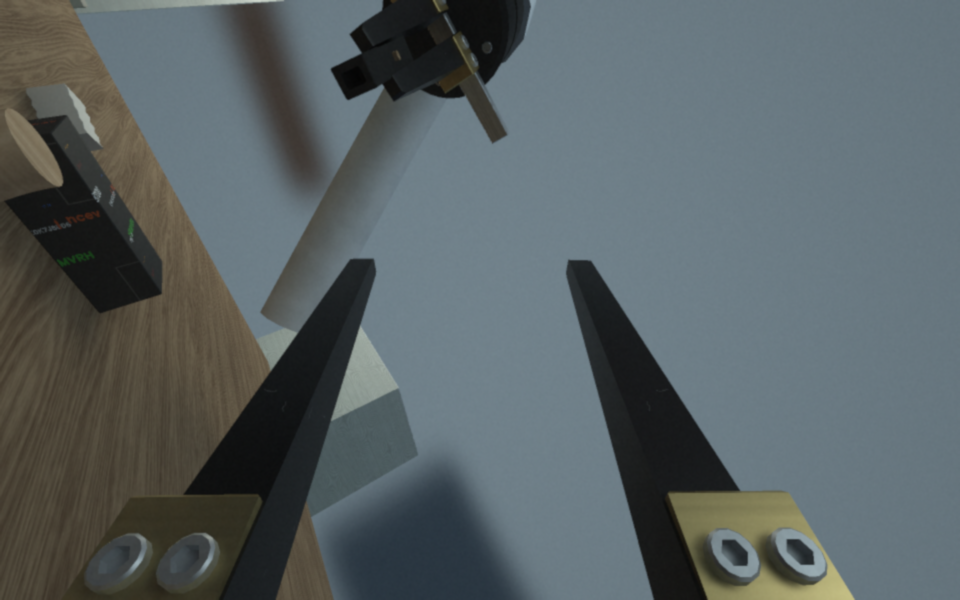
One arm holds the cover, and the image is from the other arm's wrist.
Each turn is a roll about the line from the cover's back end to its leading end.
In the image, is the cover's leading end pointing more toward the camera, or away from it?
toward
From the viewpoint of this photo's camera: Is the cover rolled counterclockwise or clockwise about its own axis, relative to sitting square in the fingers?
clockwise
